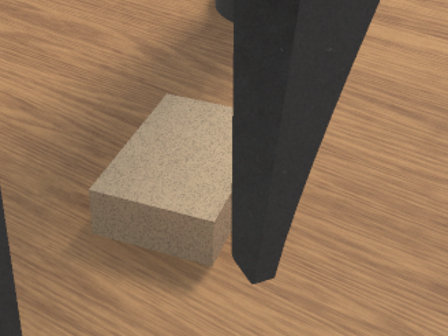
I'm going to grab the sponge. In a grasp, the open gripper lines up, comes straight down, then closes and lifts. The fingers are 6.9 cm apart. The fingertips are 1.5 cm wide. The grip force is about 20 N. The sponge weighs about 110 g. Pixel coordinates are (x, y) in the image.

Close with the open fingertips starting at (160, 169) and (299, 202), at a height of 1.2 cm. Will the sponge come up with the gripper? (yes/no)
no
